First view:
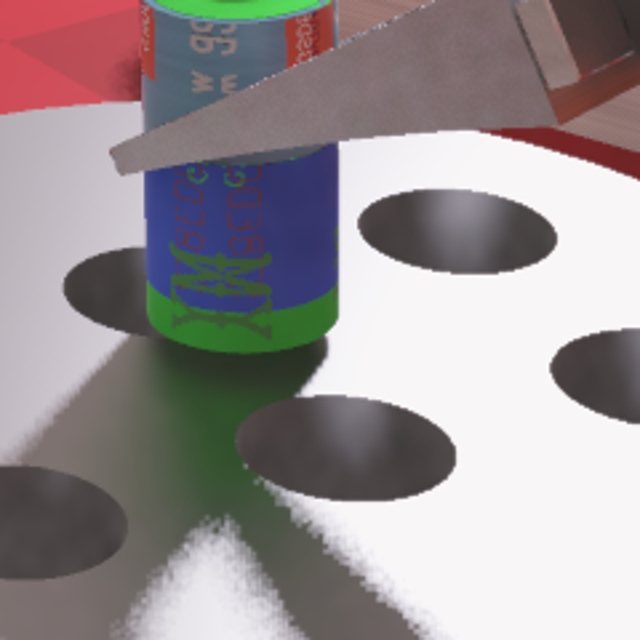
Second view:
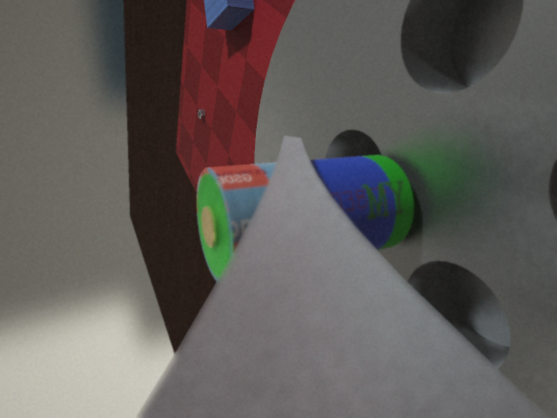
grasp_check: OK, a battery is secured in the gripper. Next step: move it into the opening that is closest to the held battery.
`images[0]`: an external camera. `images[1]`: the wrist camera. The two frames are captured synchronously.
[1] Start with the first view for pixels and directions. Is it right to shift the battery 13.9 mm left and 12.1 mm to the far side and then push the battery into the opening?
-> Not yet. Swing the battery's rear end 3° right and 2° to the near side, pivoting on its leading end. Then make that move, and push it straight in.
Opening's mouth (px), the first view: (163, 291)
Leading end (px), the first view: (243, 313)
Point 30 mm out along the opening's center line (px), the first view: (170, 139)
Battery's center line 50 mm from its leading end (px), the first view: (239, 47)
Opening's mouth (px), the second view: (351, 175)
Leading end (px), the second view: (378, 201)
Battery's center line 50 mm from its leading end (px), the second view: (247, 221)
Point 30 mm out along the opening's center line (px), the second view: (287, 185)
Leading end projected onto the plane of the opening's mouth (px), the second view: (384, 200)
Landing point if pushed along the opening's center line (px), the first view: (242, 327)
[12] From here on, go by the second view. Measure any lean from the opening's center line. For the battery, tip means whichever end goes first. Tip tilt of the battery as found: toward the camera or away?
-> As found, the tip is tilted 4° toward the camera.
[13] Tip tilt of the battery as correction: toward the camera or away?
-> As correction, the tip should be tilted 4° away from the camera.
